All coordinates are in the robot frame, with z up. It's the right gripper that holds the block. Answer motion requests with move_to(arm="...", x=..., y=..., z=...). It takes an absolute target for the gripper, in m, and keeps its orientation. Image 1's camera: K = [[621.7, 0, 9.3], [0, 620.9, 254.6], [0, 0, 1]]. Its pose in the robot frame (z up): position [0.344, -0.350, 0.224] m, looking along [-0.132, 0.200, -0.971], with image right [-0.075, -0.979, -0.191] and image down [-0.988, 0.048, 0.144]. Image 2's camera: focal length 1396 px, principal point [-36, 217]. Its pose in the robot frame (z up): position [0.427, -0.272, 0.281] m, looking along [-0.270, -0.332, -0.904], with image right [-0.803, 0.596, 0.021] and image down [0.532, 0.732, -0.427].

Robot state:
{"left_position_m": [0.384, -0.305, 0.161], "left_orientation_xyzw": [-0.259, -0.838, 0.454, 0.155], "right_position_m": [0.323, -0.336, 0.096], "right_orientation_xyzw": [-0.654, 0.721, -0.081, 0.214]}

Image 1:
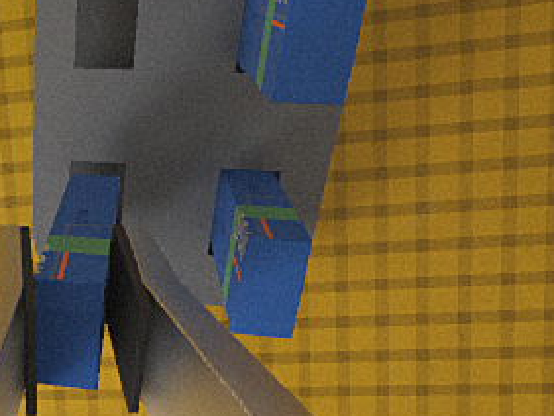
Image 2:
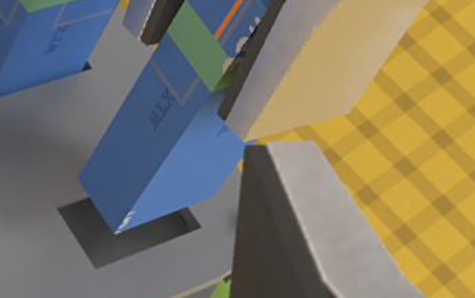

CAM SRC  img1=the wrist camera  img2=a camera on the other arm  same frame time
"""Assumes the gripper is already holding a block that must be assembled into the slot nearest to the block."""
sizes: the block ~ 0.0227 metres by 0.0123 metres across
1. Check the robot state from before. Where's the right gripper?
[0.323, -0.336, 0.096]

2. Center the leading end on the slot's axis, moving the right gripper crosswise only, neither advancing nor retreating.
move_to(arm="right", x=0.322, y=-0.336, z=0.096)

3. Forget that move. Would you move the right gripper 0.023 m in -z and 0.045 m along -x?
move_to(arm="right", x=0.278, y=-0.336, z=0.073)
